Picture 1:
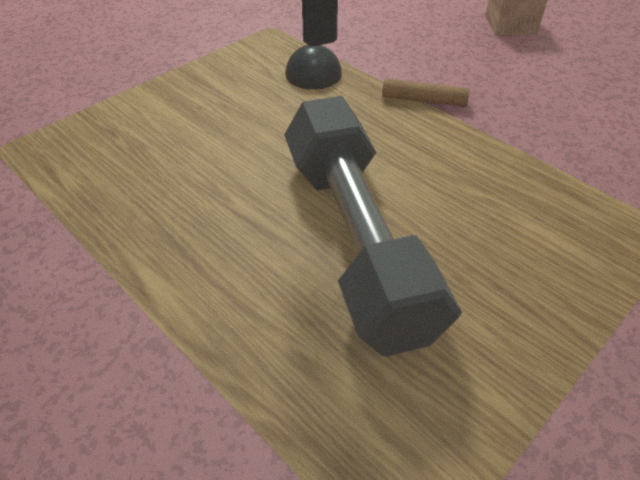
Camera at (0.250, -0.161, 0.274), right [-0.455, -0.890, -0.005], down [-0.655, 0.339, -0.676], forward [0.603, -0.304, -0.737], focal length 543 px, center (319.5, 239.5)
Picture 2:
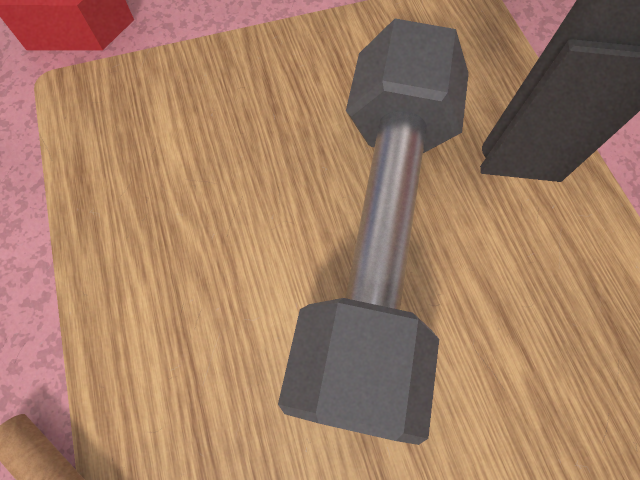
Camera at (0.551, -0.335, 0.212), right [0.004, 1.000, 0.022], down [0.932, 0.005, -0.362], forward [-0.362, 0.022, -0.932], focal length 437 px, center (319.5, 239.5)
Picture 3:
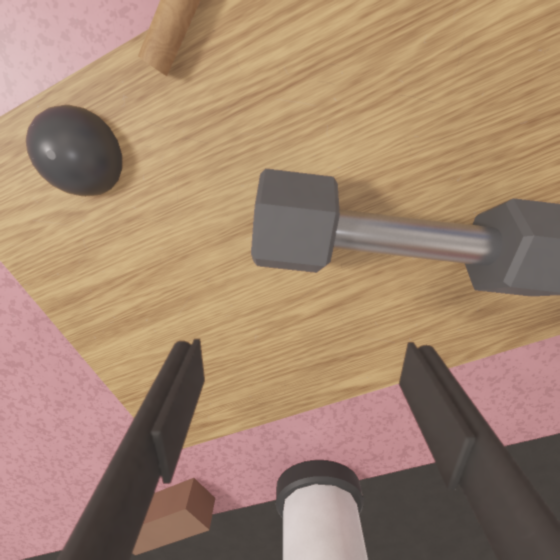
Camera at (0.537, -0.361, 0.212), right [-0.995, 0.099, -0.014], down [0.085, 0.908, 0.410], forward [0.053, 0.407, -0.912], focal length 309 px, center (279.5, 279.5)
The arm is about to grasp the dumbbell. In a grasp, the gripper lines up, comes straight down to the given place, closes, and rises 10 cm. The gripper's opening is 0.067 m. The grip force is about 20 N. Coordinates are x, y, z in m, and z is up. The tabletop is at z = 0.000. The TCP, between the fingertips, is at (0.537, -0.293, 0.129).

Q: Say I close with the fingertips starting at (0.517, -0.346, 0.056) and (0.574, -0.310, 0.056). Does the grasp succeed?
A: No
